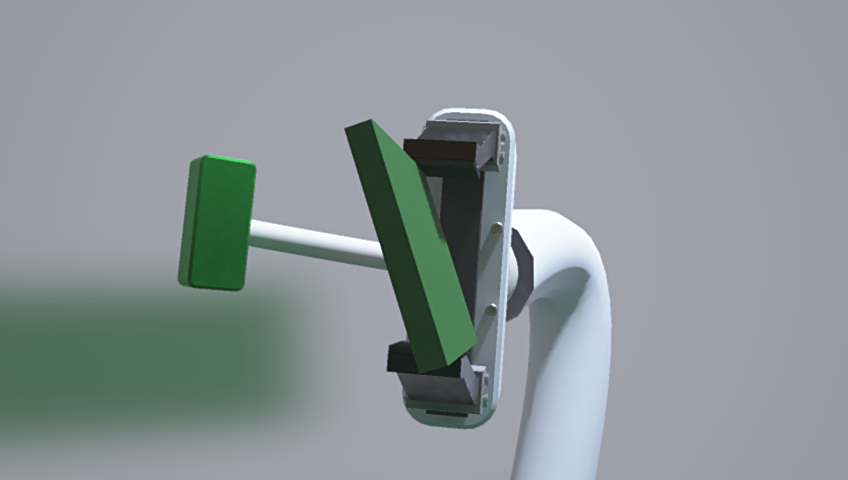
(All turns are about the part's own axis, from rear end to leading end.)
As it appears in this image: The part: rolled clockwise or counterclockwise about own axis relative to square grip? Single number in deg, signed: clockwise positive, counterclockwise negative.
-22
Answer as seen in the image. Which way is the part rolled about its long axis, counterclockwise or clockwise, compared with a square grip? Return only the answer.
counterclockwise
